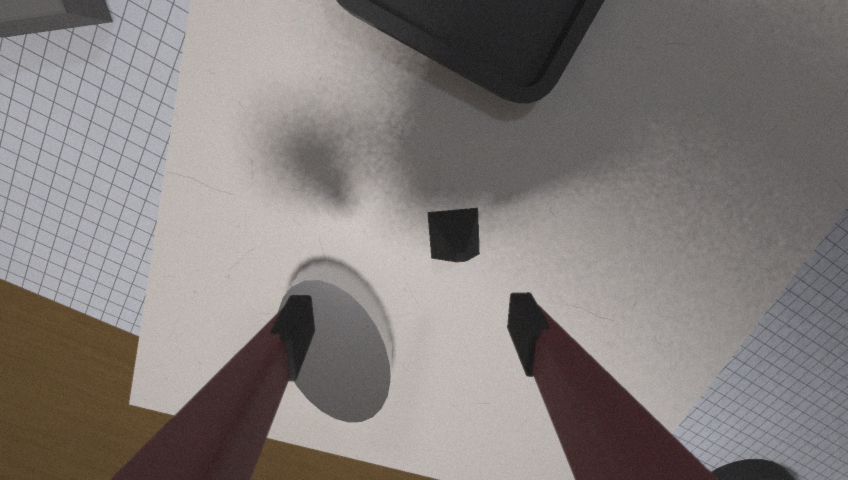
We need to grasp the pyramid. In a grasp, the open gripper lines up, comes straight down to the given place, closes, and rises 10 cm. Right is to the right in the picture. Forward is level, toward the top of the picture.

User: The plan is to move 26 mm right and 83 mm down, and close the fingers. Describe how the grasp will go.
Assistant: It's held firmly, and lifts cleanly.
